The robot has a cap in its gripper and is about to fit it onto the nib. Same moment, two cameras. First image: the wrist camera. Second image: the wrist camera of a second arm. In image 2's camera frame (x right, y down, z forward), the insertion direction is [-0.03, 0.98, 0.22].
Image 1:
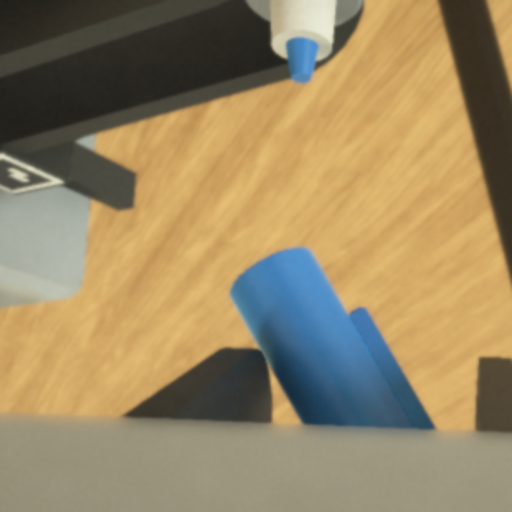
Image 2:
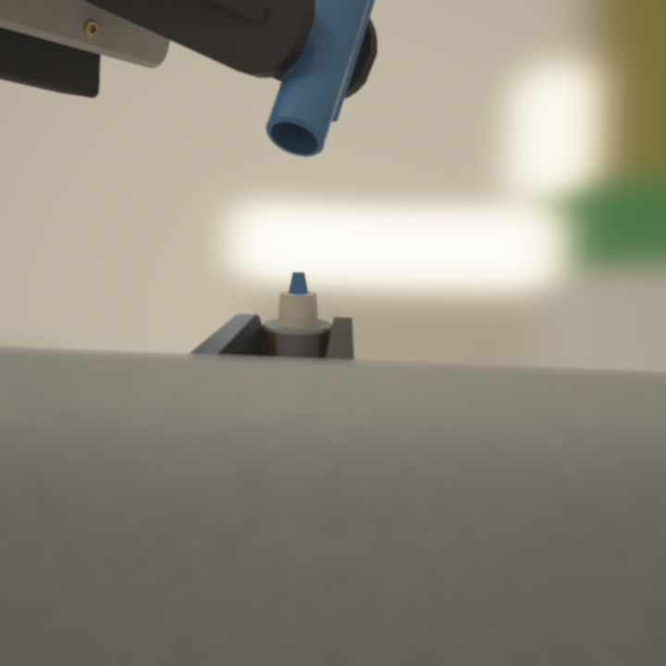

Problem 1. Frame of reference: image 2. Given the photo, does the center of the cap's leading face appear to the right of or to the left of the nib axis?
Left
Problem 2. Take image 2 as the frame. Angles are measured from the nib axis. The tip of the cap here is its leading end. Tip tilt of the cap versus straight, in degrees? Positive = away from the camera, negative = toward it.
-25.9°
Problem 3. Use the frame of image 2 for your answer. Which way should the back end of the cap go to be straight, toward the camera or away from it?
Toward the camera, by 25.9°.
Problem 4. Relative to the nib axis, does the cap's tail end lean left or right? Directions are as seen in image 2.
Right
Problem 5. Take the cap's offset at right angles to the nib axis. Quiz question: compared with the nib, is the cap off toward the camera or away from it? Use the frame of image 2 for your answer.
Toward it
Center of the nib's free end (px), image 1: (301, 78)
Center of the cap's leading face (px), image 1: (270, 273)
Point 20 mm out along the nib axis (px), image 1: (298, 213)
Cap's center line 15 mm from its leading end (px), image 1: (323, 365)
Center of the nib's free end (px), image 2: (298, 271)
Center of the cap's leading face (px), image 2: (294, 138)
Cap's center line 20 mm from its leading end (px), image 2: (320, 61)
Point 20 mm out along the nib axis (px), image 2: (299, 181)
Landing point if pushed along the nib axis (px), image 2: (292, 273)
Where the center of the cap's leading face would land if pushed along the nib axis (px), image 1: (275, 81)
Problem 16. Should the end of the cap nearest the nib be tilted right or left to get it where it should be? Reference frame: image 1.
right
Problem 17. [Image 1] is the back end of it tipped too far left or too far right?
right
